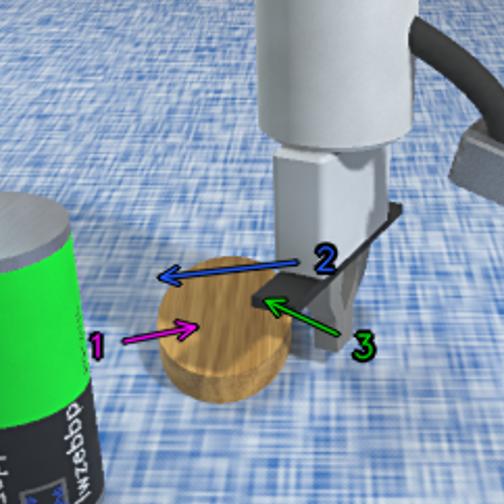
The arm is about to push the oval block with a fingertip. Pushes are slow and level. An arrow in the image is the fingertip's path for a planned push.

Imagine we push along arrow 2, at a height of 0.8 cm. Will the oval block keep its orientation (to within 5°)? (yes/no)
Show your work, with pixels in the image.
The push goes from (296, 262) to (161, 277).
In the image, it goes mostly left.
The center of mass is at (225, 322).
The push's line passes above the center of mass.
Pushing left, above the center of mass, turns it counterclockwise.
Answer: no
